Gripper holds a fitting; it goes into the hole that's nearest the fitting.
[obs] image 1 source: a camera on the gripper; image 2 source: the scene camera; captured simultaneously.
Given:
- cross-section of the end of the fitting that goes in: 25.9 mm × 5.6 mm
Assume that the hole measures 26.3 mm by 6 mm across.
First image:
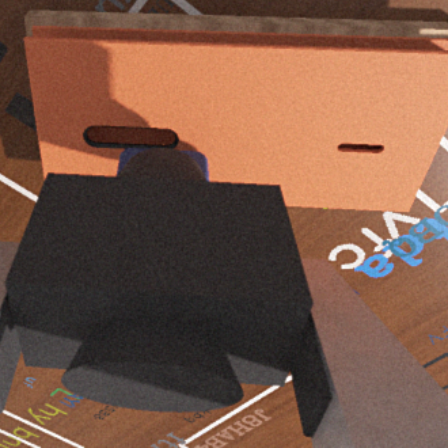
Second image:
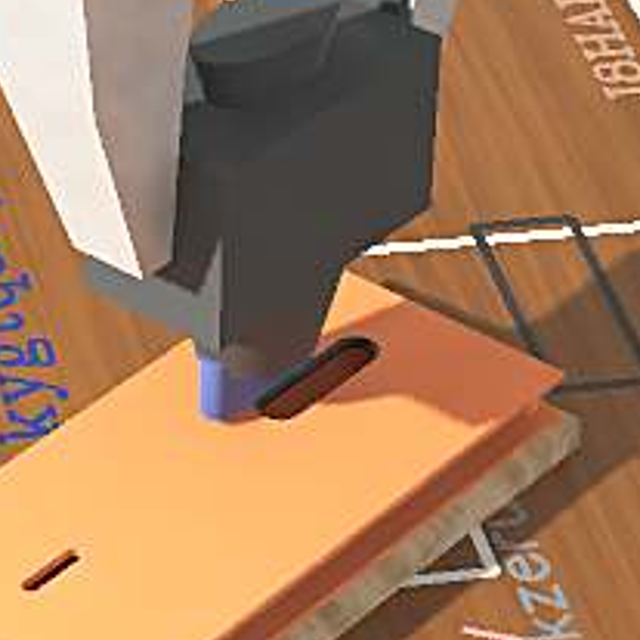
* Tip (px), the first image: (163, 156)
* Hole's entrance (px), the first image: (130, 138)
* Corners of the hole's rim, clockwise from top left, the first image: (86, 127), (175, 131), (174, 148), (87, 144)
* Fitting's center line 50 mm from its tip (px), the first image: (155, 304)
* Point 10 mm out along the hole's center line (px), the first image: (127, 158)
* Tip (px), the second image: (255, 385)
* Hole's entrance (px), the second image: (318, 377)
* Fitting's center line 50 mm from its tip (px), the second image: (263, 116)
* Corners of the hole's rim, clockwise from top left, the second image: (254, 406), (352, 336), (380, 349), (283, 420)
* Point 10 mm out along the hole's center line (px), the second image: (320, 326)
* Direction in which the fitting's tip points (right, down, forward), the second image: [-0.02, 0.75, 0.66]
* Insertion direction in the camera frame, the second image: [-0.01, 0.75, 0.66]
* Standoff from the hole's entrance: 1 mm
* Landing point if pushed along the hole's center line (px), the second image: (255, 392)
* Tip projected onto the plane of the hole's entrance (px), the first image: (163, 154)

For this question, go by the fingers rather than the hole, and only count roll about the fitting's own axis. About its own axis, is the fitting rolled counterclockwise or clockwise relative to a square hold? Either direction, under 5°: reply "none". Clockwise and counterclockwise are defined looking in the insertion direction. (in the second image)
none

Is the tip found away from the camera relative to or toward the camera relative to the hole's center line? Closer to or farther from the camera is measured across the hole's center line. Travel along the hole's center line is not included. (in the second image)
Toward

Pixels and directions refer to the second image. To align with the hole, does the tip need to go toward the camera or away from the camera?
Away

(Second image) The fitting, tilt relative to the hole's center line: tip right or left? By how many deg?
0°

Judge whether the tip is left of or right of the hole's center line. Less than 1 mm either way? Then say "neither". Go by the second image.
Left

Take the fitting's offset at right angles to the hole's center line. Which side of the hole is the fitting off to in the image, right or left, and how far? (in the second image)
Left, 10 mm
